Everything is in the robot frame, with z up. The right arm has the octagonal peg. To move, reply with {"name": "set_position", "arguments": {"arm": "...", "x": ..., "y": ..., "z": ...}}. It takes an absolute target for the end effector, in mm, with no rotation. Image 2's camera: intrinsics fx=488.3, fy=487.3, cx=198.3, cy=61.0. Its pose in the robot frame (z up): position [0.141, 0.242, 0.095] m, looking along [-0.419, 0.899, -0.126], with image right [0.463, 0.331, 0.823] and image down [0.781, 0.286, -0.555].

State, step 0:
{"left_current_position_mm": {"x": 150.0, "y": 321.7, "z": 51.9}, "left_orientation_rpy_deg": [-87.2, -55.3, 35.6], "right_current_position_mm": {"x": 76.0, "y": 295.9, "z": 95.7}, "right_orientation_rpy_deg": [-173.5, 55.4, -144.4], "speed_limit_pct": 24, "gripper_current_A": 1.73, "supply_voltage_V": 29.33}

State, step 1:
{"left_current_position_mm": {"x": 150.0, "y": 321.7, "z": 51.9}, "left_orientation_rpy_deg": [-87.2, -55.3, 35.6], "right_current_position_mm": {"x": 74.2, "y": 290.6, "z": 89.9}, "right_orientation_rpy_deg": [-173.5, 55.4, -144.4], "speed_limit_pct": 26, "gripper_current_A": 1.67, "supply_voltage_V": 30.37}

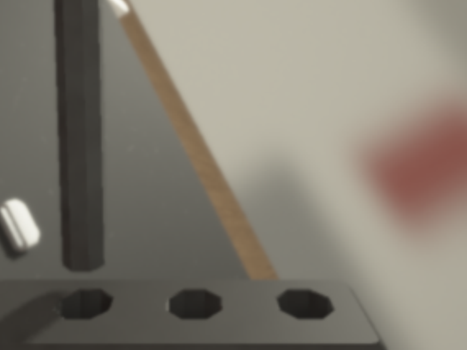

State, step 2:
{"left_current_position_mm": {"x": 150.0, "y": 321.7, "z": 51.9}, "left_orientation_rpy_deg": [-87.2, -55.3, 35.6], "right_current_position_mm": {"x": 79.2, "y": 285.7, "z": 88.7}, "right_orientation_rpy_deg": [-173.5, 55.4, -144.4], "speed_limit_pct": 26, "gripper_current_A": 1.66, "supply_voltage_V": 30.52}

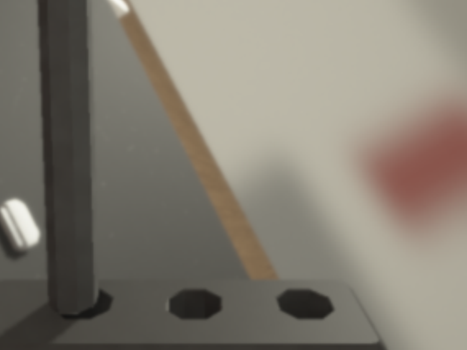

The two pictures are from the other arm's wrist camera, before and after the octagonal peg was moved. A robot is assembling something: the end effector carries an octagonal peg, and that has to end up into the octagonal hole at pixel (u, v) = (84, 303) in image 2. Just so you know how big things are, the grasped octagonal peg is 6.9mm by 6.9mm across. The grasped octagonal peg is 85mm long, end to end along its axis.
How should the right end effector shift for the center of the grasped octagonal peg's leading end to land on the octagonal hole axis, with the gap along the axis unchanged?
{"name": "set_position", "arguments": {"arm": "right", "x": 80.1, "y": 286.0, "z": 90.1}}

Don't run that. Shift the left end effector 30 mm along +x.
{"name": "set_position", "arguments": {"arm": "left", "x": 180.0, "y": 321.7, "z": 51.9}}

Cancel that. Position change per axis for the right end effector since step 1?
{"x": 5.0, "y": -4.9, "z": -1.2}
